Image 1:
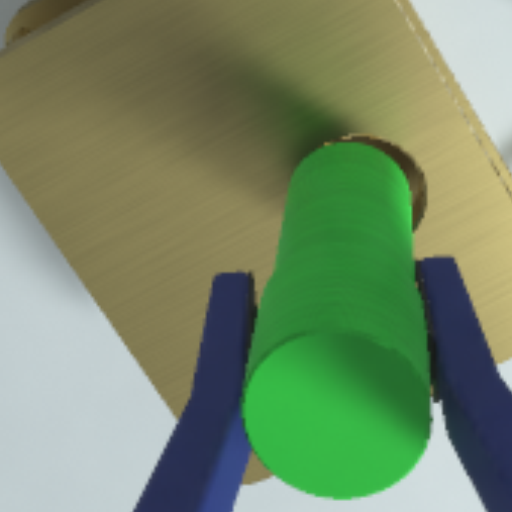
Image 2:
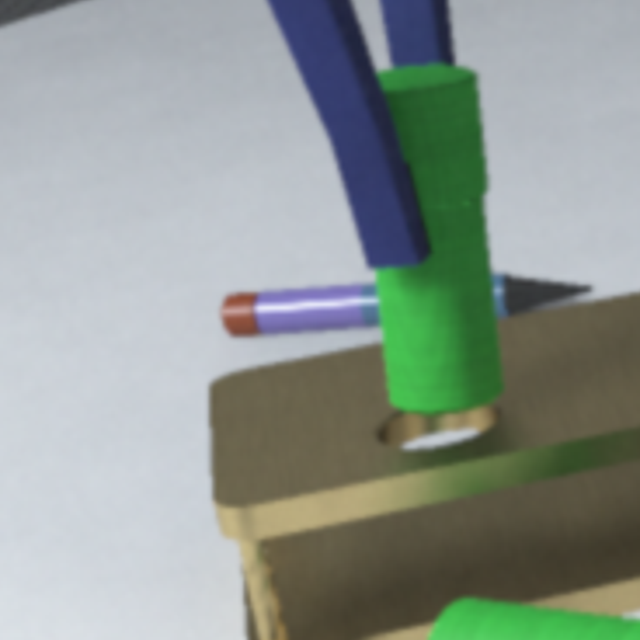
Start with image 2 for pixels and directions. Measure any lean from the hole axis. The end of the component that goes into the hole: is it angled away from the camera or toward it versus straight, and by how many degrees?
Toward the camera, 3°
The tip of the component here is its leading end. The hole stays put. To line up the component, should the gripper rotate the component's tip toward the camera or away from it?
Rotate the tip 3° away from the camera.
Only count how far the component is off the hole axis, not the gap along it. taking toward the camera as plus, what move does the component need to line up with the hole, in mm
+1 mm
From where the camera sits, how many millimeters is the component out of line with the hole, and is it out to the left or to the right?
3 mm, to the right
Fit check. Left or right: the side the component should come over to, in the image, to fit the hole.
Left
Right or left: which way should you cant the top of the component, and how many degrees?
Left, 5 degrees
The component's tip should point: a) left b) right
b
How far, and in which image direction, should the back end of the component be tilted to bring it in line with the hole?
5° to the left
